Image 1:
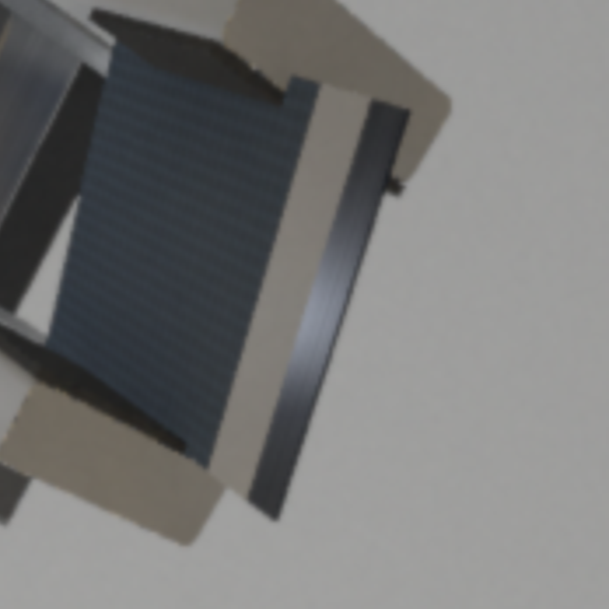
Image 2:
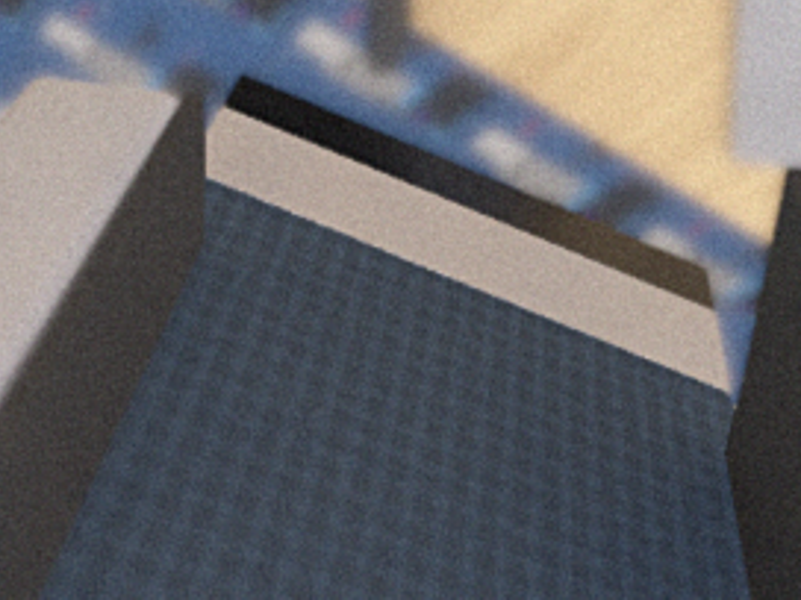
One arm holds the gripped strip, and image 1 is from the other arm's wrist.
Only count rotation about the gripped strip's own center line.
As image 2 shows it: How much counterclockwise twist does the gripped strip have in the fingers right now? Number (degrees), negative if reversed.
-18.1

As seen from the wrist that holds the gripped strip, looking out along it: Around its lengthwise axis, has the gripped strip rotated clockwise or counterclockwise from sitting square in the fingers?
clockwise

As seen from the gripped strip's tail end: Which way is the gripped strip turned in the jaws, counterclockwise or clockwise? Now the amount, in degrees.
18.1 degrees clockwise

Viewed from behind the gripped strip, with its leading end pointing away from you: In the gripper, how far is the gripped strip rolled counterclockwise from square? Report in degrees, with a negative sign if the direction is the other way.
-18.1
